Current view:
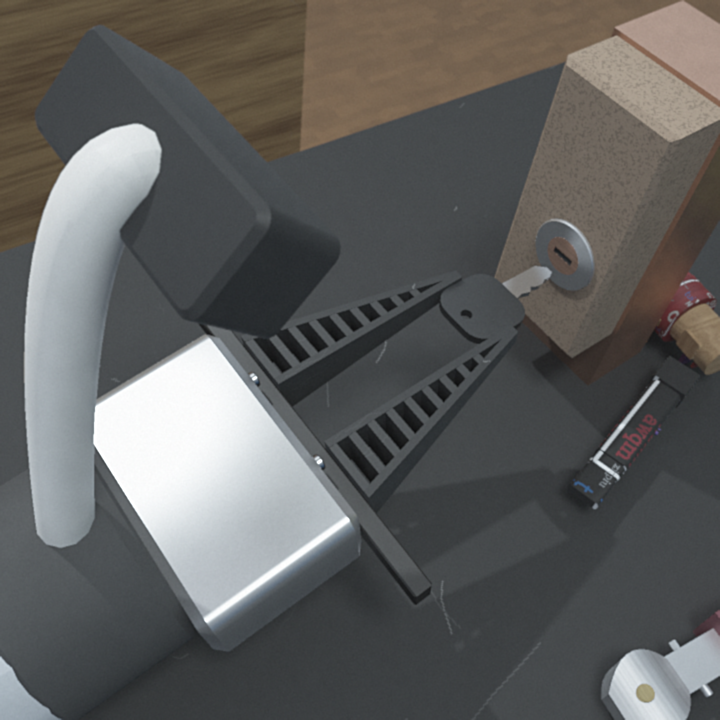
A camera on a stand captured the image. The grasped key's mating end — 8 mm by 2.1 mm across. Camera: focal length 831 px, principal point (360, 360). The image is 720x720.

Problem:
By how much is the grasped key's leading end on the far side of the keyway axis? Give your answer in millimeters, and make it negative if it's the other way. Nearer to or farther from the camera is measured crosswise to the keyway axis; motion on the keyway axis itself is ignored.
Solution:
0.9
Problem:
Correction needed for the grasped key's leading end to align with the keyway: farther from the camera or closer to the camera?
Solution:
Closer
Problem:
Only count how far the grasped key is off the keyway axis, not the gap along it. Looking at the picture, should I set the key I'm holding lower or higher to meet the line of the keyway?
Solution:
higher
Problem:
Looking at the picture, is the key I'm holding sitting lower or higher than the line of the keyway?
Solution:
lower
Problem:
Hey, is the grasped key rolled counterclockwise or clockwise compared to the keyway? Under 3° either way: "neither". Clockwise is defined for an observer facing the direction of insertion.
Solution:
neither
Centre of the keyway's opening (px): (562, 256)
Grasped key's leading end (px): (548, 272)
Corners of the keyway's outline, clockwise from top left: (555, 245), (572, 261), (570, 266), (553, 251)
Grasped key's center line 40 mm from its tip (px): (460, 320)
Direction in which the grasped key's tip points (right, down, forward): [0.80, -0.43, 0.42]
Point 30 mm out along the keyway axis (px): (499, 290)
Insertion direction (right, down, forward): [0.80, -0.43, 0.42]
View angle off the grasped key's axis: 51°
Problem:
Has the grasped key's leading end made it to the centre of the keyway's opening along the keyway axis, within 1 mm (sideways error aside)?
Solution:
No
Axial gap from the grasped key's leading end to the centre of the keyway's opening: 8.0 mm
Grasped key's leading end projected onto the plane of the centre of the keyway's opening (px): (564, 263)
